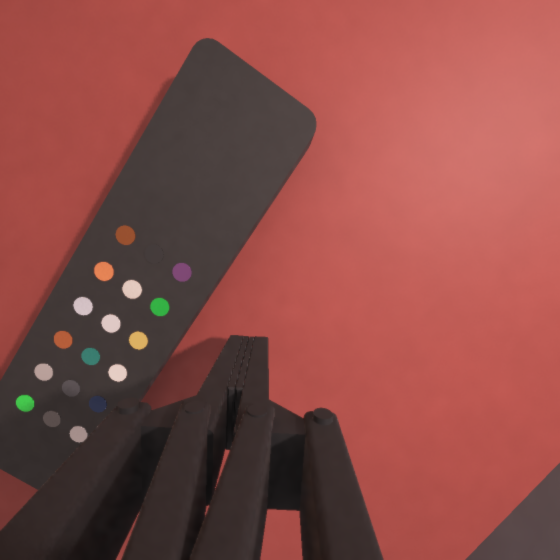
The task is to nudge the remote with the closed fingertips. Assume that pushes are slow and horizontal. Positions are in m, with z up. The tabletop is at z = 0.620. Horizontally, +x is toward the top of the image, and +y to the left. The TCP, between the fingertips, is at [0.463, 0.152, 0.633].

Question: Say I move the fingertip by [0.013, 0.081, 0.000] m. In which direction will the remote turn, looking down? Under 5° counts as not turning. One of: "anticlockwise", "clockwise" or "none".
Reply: clockwise
